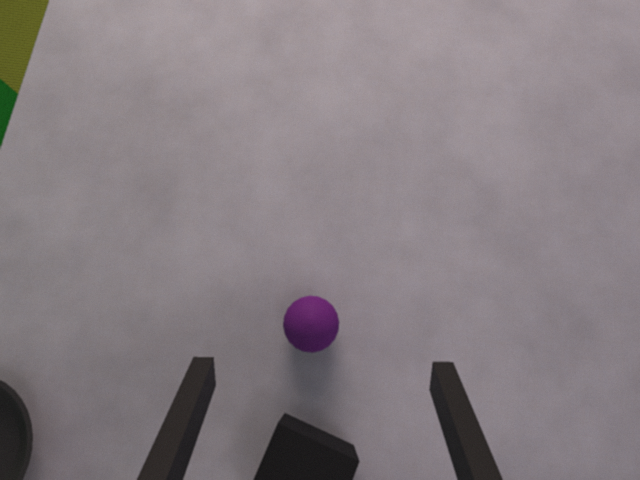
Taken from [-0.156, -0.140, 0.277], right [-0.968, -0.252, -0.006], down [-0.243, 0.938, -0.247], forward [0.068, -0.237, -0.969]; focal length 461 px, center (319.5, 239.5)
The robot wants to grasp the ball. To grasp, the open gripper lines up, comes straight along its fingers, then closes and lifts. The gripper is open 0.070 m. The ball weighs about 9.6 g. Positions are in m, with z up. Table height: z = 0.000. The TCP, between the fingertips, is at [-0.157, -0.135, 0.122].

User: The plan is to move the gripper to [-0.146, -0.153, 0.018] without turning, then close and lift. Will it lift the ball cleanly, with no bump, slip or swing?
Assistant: Yes.

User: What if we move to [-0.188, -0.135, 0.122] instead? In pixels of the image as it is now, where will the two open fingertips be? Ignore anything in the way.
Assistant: [305, 395] and [524, 400]

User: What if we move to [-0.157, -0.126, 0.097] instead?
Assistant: [222, 392] and [411, 396]

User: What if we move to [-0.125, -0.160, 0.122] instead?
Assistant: [147, 271] and [351, 275]

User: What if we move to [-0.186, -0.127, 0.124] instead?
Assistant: [292, 420] and [517, 425]

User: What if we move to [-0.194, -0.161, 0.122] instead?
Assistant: [343, 321] and [554, 325]

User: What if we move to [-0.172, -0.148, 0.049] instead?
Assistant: [285, 346] and [431, 349]
